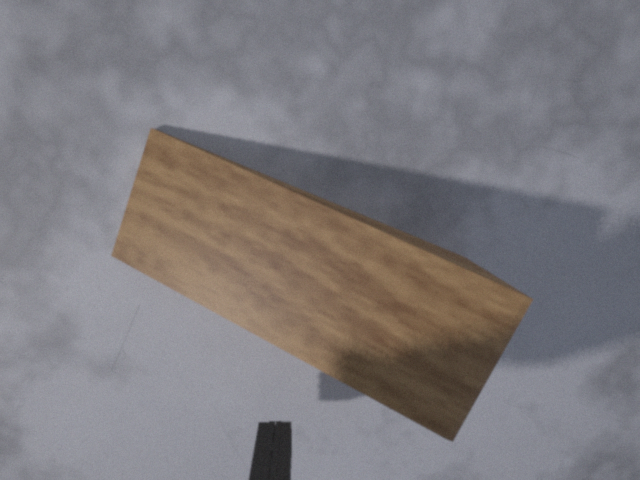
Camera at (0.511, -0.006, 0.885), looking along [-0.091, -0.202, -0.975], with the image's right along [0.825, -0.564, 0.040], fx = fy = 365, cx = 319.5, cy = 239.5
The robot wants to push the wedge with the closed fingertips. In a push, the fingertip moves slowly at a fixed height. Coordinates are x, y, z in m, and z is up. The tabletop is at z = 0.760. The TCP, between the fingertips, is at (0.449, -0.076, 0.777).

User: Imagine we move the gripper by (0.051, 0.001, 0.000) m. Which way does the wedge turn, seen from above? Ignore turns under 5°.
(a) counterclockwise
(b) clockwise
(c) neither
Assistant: a
